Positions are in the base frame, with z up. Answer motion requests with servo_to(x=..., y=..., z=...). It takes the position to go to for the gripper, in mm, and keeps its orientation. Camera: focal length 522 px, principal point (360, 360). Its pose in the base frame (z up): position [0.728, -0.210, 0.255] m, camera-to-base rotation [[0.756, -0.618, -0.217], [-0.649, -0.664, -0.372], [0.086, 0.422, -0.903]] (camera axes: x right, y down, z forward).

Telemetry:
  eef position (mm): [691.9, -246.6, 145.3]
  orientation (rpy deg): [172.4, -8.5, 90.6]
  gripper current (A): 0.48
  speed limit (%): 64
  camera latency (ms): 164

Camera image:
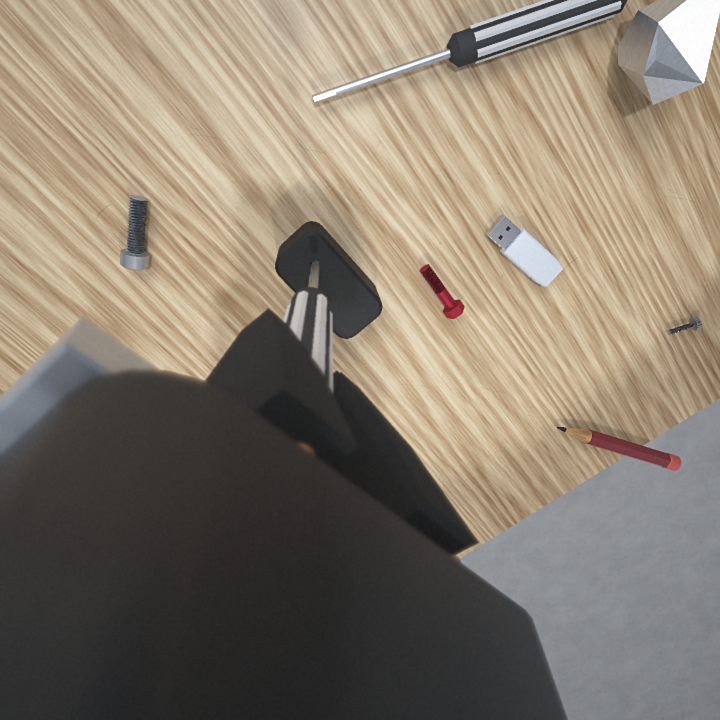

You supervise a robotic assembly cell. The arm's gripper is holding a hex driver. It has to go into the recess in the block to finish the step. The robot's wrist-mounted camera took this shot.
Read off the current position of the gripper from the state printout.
[691.9, -246.6, 145.3]
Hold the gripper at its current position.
servo_to(x=691.9, y=-246.6, z=145.3)
